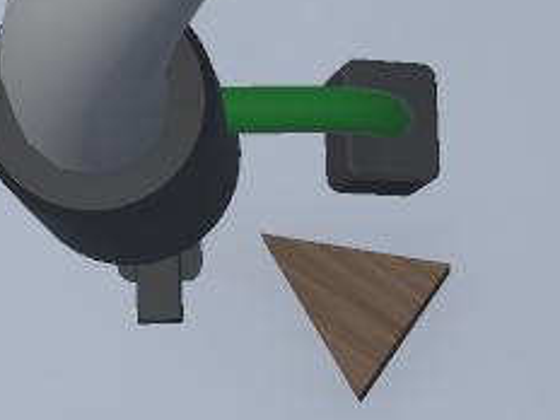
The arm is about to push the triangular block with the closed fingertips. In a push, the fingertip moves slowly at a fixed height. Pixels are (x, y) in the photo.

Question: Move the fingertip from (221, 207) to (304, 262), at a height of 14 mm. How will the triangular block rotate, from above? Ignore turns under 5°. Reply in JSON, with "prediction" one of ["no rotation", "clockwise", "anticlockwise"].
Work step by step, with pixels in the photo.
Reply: In the photo, it goes mostly right.
The center of mass is at (357, 302).
The push's line passes through the center of mass.
Pushing right, through the center of mass, slides it with almost no turn.
Answer: {"prediction": "no rotation"}
